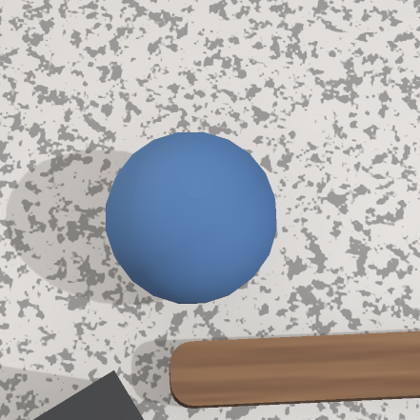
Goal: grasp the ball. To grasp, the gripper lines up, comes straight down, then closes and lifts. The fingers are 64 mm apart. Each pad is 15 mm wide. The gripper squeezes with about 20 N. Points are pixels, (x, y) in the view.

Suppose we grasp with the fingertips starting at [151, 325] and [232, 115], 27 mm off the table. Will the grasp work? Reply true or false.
true
